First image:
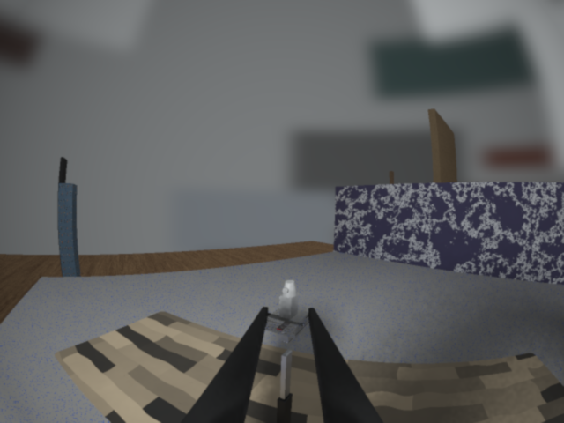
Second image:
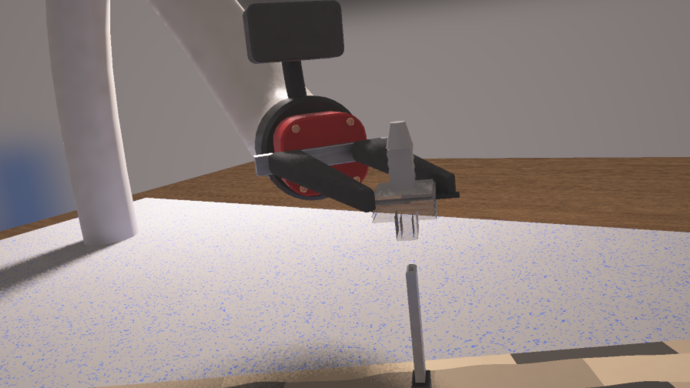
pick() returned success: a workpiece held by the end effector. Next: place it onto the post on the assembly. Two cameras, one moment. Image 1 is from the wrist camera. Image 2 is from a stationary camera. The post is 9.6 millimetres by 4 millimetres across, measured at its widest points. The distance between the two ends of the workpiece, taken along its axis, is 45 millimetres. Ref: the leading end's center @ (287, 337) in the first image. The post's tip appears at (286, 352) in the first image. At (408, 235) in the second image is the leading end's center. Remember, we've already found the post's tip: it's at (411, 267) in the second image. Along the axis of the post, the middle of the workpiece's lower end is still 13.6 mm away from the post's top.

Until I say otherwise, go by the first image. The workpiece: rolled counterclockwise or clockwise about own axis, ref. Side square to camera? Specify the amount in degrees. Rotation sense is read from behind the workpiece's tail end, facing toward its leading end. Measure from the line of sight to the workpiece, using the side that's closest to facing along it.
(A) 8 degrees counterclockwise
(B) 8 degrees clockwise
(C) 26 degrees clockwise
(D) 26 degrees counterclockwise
C
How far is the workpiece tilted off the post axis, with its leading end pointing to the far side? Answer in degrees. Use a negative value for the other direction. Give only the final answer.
0
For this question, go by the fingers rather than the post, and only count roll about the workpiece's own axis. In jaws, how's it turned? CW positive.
+27°
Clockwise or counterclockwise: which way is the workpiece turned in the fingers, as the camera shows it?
clockwise
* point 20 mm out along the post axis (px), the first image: (287, 330)
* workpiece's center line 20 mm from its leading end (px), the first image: (288, 314)
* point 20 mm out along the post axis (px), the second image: (406, 219)
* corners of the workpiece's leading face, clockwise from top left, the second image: (399, 230), (419, 229), (417, 240), (396, 241)
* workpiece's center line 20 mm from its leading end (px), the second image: (403, 186)
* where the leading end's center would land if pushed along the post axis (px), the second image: (411, 267)
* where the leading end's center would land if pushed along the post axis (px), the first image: (286, 352)
